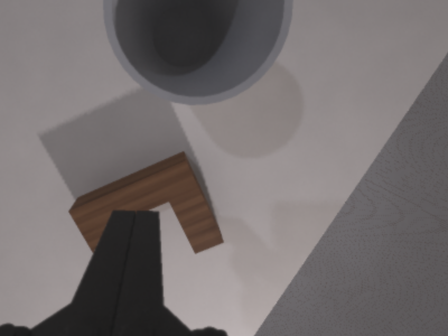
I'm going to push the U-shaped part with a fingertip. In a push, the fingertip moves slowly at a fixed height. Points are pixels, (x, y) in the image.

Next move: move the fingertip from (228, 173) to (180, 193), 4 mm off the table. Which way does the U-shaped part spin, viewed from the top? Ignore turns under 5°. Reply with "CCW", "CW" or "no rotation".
no rotation
